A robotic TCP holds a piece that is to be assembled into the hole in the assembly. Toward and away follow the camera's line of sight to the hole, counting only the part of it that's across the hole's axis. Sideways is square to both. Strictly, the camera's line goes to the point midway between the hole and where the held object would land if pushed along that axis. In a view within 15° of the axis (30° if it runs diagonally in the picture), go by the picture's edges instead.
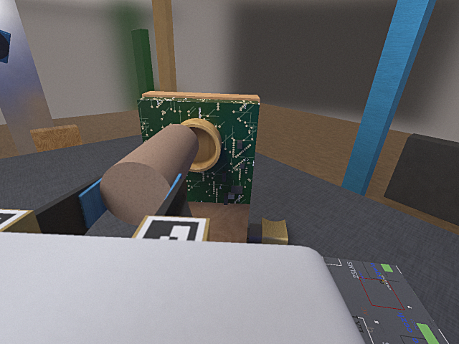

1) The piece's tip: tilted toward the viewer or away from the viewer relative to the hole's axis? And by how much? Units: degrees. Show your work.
If it were straight, the piece would be seen about 24° from end-on
It's seen about 21° from end-on
Its rear end leans 24 - 21 = 3° toward the viewer, so its tip points away from the viewer
Answer: away, 3 degrees

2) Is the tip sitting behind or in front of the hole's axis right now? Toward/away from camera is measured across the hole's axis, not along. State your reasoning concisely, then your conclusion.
Tip at (178, 144), hole at (194, 149)
Gap along the axis ≈ 13.5 mm
Pushed straight in, it lands at (182, 138)
Its miss has a component of 3.8 px toward the viewer
Scale that way ≈ 1.2 px/mm
Offset = 3.8 / 1.2 = 3.2 mm
Answer: in front
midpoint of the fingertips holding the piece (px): (147, 186)
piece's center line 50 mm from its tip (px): (155, 172)
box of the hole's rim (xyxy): [173, 128, 215, 168]
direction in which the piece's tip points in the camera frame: [0.03, -0.38, 0.92]
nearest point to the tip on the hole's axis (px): (191, 156)
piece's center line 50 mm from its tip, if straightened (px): (156, 178)
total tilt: 4 degrees
